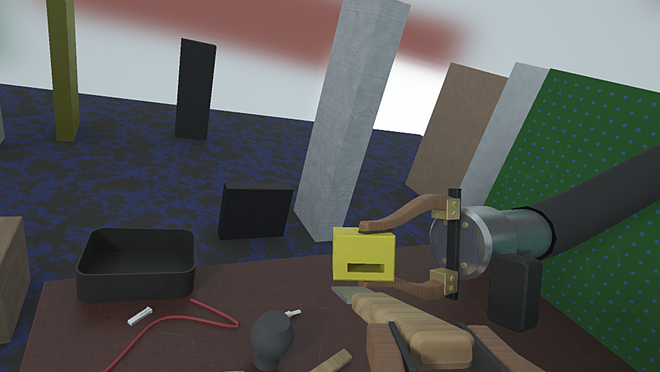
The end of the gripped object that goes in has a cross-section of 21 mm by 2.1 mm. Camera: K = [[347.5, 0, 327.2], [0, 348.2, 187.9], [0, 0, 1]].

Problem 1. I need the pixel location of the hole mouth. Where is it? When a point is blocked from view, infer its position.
[365, 268]
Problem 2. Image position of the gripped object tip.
[346, 287]
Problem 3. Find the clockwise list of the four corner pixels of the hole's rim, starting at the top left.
[347, 263], [384, 264], [384, 272], [347, 272]
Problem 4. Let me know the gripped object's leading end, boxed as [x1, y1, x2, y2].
[331, 286, 361, 288]
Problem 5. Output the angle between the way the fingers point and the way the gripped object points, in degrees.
13
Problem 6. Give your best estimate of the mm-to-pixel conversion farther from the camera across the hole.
1.5
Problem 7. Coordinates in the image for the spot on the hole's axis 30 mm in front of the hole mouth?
[371, 280]
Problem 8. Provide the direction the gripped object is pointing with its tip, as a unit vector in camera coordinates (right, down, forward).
[-0.12, 0.17, 0.98]
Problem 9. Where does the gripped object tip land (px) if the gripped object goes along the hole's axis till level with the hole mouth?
[346, 286]
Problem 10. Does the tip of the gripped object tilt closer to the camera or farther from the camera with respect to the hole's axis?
farther
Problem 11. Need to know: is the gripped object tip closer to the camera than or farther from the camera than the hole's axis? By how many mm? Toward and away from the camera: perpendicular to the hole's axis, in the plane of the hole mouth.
8.1 mm farther
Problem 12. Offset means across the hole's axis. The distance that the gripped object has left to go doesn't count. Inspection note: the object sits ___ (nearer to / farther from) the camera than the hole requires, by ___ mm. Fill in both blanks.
Farther from, 8.1 mm
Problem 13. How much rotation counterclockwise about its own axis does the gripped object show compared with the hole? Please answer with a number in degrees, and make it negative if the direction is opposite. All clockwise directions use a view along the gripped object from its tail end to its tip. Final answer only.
0
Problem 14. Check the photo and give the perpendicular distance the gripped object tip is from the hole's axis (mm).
18.2
